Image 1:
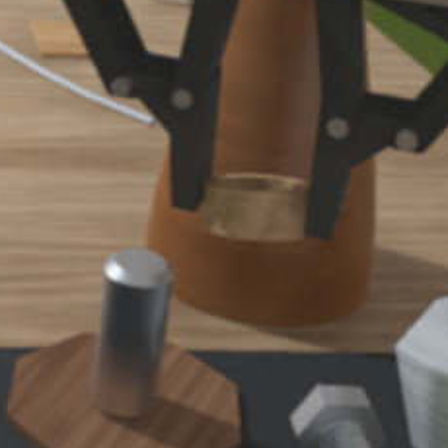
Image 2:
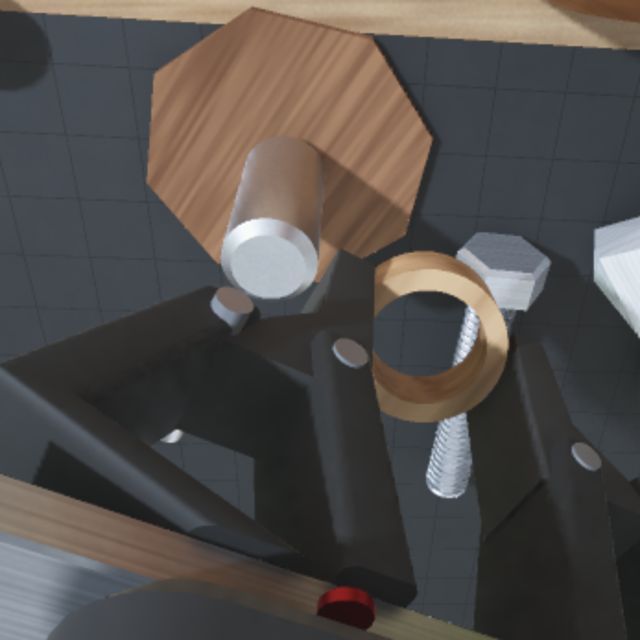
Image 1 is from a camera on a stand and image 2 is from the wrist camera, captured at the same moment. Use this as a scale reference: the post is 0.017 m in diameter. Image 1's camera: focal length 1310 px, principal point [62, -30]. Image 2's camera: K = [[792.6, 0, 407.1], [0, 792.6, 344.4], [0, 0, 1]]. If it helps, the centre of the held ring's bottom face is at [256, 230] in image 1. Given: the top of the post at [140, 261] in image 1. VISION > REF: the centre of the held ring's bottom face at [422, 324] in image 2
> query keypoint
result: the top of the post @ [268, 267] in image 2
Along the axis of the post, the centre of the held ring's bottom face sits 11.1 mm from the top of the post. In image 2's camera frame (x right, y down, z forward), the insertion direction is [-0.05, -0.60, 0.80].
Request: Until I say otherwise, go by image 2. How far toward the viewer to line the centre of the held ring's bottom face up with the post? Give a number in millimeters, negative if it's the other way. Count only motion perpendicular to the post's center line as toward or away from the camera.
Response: +3.3
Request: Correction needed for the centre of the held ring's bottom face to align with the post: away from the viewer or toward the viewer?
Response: Toward
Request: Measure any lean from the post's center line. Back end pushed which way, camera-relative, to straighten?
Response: Away from the camera.
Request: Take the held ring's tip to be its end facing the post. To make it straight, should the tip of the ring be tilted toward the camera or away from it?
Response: The tip should be tilted 16.2° toward the camera.
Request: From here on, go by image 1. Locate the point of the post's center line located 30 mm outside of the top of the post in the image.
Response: [153, 148]
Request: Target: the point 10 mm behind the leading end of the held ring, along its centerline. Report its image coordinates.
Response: [257, 188]
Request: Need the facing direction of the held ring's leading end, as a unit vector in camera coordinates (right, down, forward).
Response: [-0.03, 1.00, 0.01]
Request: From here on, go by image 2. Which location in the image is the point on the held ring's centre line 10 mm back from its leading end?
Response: [426, 345]
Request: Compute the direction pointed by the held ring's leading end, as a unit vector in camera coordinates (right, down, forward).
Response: [-0.04, -0.36, 0.93]
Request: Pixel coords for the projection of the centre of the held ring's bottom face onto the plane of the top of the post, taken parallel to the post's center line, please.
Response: [418, 288]
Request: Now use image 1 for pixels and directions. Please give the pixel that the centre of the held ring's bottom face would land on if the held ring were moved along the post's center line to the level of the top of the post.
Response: [250, 271]
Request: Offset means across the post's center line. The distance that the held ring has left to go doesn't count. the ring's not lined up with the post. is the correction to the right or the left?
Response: to the left
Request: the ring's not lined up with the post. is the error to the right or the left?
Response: to the right
